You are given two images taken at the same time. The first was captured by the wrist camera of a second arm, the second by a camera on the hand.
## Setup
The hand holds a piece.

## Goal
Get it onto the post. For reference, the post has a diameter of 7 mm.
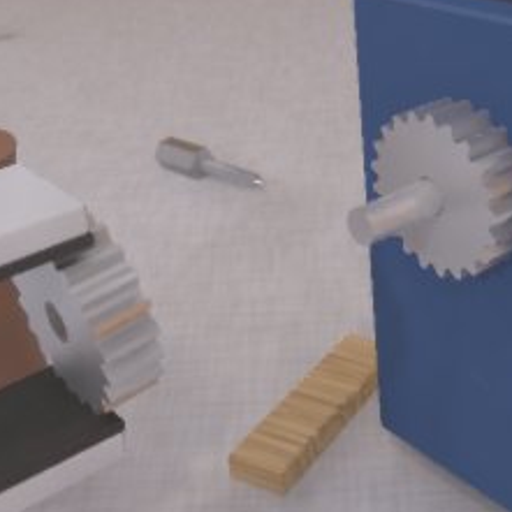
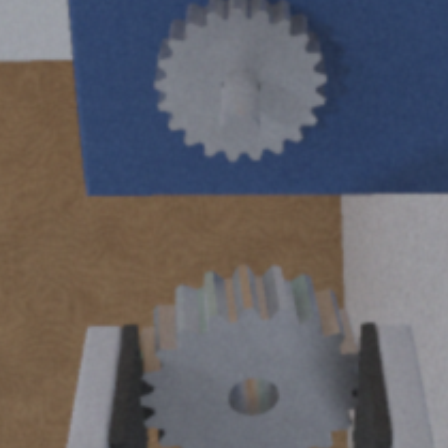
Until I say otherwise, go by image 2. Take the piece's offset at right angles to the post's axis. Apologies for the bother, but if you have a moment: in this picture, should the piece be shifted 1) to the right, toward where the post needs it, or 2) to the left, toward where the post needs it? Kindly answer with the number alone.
2
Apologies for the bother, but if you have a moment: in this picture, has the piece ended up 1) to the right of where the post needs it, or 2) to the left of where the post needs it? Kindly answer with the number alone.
1
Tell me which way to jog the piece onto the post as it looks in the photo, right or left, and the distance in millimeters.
Left, 1.3 millimeters
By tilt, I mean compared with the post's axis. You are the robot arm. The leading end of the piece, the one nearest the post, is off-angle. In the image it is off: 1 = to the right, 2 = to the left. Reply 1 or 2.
2
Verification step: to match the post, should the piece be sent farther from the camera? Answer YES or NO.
NO
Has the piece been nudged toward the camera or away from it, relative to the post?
Away from it
